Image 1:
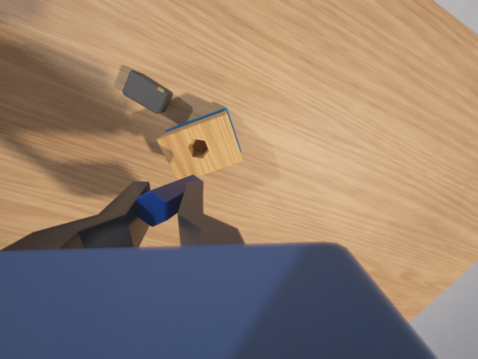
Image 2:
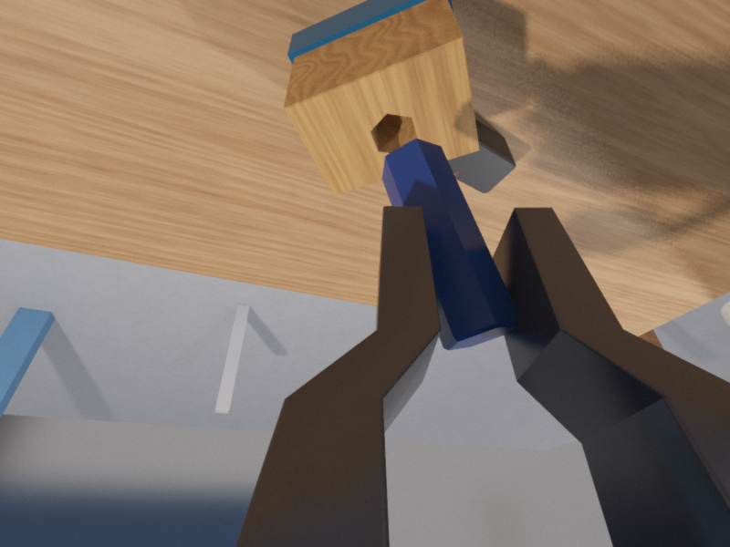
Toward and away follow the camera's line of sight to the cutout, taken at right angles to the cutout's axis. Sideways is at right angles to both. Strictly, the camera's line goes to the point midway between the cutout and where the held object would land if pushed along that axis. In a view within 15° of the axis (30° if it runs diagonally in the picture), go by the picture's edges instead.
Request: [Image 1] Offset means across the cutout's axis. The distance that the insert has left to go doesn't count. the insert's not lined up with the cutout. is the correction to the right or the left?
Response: to the left
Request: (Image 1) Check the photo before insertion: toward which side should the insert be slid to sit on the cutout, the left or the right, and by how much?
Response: The left, 5 mm
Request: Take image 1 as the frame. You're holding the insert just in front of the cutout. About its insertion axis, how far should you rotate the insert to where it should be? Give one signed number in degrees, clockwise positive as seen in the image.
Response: -22°
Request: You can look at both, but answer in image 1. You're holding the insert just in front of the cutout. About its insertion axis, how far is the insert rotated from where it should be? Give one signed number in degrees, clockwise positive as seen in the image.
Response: +22°
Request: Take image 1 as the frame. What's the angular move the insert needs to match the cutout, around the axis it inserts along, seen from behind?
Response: 22 degrees counterclockwise
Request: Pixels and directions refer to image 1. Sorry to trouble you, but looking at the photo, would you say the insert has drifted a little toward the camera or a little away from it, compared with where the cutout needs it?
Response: away
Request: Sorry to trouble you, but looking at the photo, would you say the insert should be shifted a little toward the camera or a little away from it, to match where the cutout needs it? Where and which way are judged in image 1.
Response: toward
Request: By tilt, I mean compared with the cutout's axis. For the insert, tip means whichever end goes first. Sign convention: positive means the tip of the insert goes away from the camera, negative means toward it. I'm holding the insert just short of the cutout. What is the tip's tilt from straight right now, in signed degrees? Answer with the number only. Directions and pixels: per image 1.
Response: 7
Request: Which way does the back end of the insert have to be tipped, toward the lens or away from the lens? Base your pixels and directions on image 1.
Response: Away from the lens
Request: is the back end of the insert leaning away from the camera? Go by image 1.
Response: no
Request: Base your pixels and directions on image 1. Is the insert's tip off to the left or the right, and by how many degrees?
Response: The right, 18°
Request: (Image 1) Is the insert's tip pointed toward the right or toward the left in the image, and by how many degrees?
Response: Toward the right, 18°
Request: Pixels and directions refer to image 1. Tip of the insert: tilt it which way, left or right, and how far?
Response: 18° to the left
